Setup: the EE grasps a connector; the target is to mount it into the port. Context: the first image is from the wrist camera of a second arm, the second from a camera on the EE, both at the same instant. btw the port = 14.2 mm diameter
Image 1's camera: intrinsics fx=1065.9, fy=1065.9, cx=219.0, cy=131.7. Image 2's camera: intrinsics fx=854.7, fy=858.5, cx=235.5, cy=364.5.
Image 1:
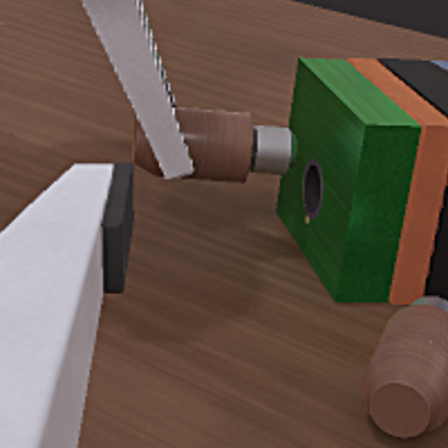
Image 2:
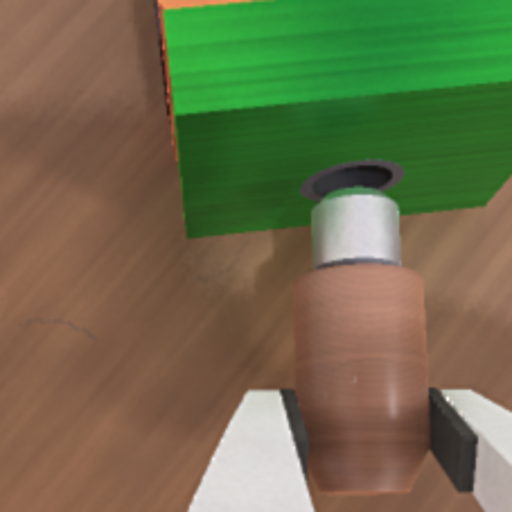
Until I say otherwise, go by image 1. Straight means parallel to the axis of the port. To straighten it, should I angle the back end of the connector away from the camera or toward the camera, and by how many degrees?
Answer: Toward the camera, 6 degrees
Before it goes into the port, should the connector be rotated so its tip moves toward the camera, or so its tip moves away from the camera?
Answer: It should be rotated so its tip moves away from the camera.
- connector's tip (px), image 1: (292, 152)
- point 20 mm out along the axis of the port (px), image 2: (369, 293)
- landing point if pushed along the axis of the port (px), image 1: (315, 152)
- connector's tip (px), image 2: (354, 199)
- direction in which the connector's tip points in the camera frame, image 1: [0.99, 0.08, 0.15]
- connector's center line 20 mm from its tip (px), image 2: (358, 320)
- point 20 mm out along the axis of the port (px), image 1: (247, 187)
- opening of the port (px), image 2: (352, 182)
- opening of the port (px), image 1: (312, 188)
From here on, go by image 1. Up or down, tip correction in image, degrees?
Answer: Up 3°
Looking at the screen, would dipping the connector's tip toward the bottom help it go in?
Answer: No
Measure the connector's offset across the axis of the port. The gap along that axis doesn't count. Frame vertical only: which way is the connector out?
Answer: Toward the top
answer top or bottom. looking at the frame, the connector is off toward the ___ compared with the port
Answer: top
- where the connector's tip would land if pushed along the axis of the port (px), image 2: (347, 158)
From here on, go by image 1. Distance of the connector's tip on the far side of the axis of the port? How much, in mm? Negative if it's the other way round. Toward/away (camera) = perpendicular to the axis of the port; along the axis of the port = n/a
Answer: -2
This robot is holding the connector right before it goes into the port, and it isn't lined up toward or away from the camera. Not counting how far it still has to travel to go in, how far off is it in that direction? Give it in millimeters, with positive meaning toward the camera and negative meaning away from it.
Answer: +2 mm
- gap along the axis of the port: 7 mm
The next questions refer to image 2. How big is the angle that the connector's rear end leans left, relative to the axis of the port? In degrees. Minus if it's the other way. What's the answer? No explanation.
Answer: 6
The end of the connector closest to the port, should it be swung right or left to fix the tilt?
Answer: It should be swung left.
